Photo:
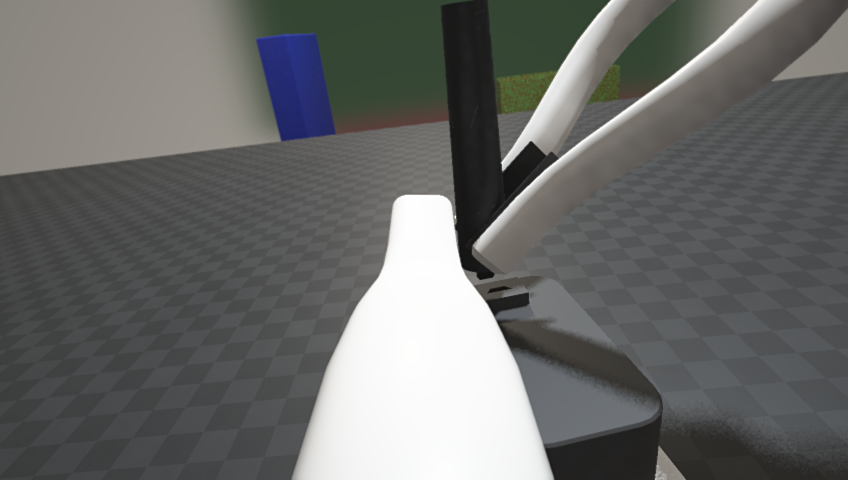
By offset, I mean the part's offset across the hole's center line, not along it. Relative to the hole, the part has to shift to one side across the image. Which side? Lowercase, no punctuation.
right
